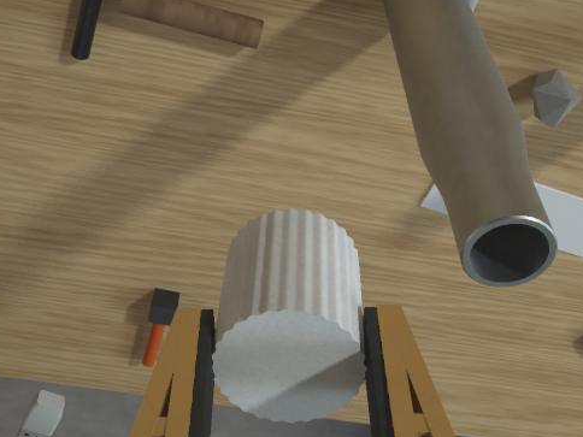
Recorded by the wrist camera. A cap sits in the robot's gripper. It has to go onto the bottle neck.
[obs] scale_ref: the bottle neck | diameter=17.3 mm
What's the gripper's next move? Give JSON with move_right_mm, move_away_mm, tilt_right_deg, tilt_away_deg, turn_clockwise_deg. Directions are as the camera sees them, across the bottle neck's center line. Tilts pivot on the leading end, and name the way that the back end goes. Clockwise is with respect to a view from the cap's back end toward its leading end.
{"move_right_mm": 38.0, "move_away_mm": 9.0, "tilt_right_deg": 1, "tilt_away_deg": 5, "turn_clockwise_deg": 0}
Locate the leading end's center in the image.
[292, 263]
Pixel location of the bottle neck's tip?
[509, 253]
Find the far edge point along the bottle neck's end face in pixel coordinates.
[511, 287]
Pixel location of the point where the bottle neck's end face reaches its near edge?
[506, 217]
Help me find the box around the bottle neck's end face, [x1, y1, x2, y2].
[460, 217, 558, 288]
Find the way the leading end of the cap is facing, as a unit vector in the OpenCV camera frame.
[0.04, -0.52, 0.85]
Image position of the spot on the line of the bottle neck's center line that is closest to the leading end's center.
[513, 264]
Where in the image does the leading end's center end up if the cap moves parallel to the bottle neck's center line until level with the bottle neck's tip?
[292, 252]
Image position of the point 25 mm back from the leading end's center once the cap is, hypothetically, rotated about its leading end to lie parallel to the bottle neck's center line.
[295, 374]
